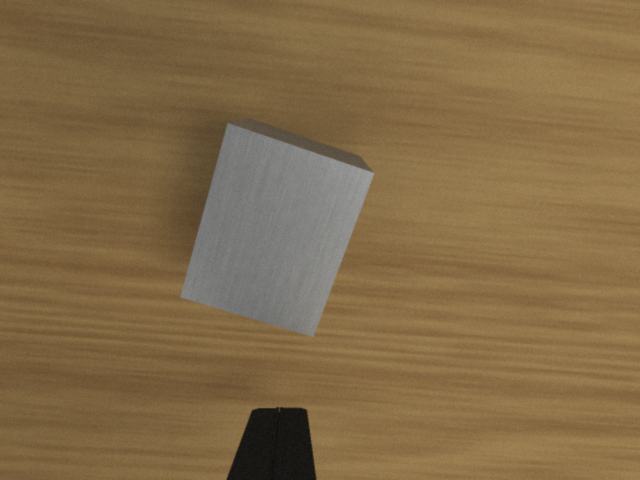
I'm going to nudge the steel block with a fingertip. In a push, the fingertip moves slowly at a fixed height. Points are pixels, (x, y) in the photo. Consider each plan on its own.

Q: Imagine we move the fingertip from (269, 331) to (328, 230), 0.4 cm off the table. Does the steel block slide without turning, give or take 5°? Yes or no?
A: No

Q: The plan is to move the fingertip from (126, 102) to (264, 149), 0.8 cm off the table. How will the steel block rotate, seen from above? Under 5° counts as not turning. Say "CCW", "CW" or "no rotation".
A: CW

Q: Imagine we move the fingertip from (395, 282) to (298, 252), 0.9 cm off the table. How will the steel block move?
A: It slides, and turns clockwise by about 30° (seen from above).

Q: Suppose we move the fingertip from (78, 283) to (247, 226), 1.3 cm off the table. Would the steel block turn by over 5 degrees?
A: Yes.

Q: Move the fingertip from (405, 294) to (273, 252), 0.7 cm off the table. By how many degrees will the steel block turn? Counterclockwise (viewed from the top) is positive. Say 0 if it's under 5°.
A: -41

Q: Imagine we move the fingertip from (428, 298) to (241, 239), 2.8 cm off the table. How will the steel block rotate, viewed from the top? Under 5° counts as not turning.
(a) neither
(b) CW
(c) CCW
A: b
